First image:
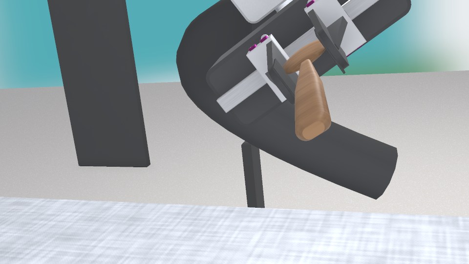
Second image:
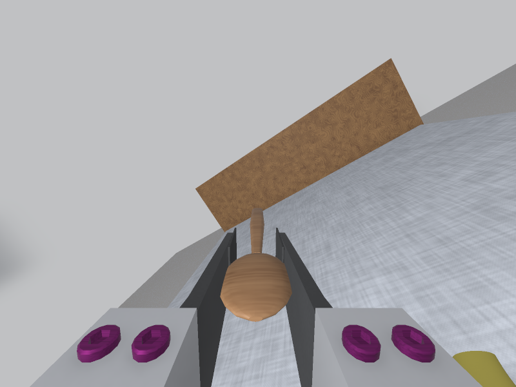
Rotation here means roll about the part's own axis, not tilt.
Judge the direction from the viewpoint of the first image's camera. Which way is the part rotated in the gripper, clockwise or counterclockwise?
clockwise

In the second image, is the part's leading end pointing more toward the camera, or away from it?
away
